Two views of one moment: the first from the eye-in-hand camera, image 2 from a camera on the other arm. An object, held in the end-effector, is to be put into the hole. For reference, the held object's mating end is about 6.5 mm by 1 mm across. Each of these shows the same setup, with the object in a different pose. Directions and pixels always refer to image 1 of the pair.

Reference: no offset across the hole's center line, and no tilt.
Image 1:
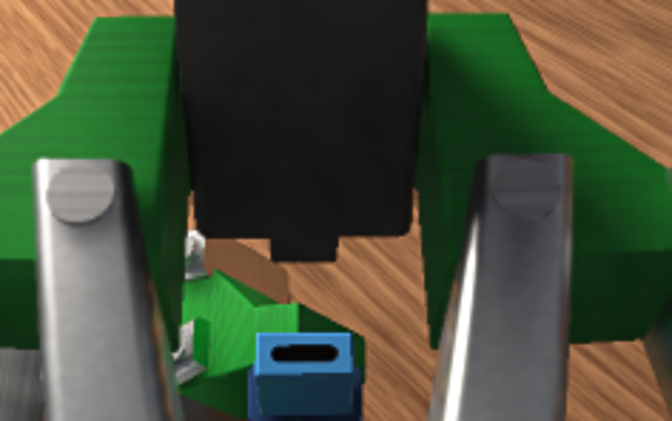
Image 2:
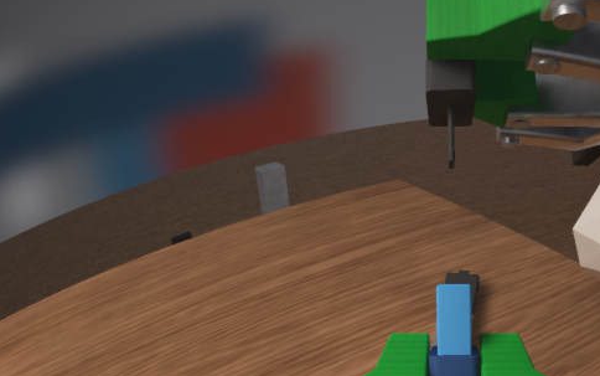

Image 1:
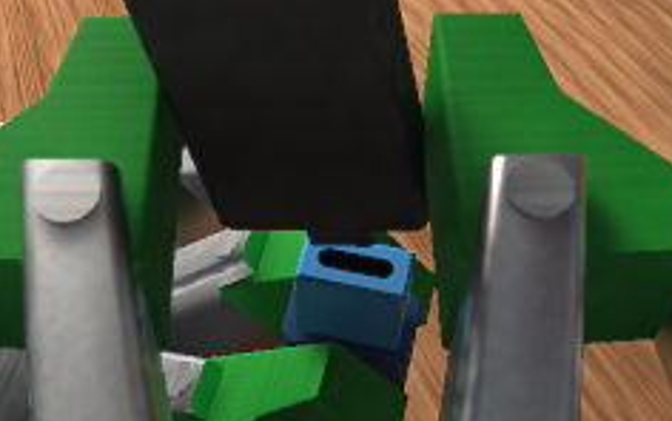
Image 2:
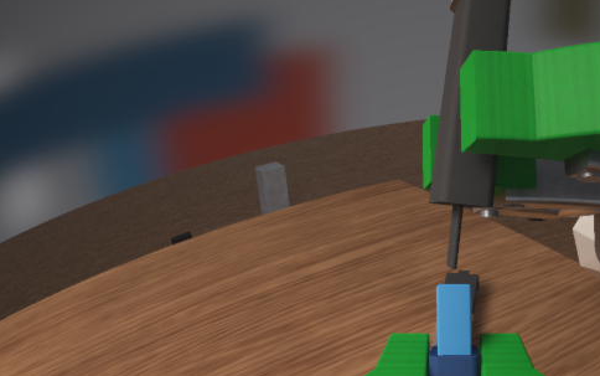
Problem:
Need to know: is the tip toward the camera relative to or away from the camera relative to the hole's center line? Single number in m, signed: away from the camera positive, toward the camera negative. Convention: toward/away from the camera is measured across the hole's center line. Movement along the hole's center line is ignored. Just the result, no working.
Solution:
0.0006

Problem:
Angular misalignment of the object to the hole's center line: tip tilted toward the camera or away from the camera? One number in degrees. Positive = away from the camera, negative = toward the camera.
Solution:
5

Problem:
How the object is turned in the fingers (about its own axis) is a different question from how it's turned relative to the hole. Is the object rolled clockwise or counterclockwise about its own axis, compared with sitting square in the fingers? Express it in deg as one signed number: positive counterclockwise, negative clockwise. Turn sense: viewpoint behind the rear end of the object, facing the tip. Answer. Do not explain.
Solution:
-6
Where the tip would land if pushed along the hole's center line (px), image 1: [342, 257]

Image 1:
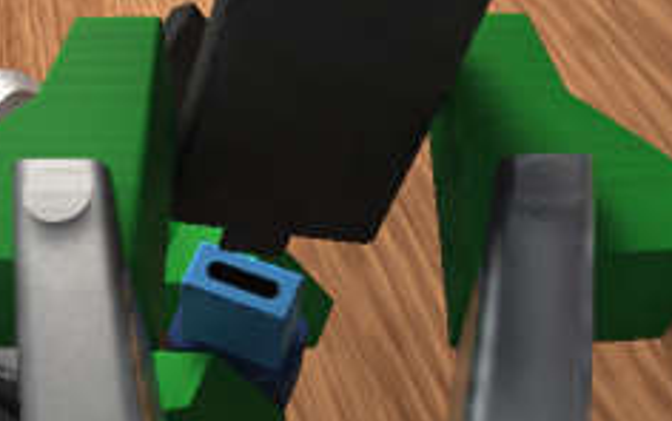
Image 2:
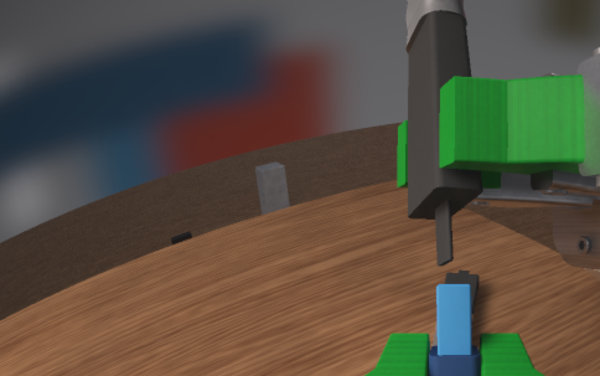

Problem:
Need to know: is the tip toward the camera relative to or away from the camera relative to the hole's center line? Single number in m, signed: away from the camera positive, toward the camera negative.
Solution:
0.0013

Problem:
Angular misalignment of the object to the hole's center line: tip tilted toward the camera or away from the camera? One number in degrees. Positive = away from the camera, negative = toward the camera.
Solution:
1

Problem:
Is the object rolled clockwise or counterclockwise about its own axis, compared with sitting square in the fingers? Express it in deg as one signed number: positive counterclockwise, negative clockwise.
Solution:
0
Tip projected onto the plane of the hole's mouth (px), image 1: [248, 268]
